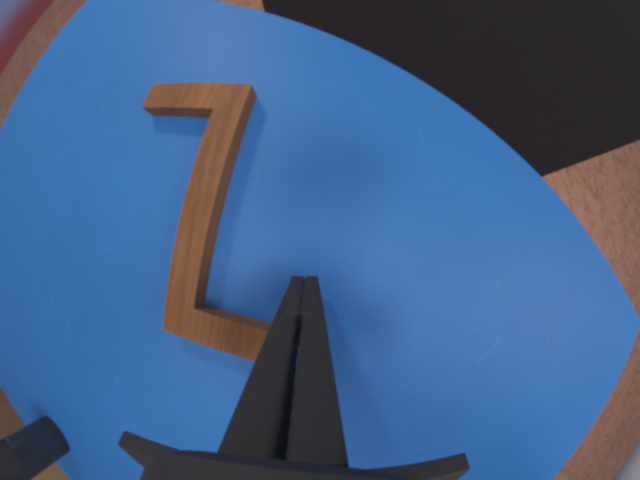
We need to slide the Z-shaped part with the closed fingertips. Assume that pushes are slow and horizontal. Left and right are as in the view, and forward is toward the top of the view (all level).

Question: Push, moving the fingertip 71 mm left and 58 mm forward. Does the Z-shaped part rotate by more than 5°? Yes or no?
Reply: No

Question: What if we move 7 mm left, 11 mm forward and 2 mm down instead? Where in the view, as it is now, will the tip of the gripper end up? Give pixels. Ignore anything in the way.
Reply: (292, 270)

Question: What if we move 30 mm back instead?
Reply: (305, 344)
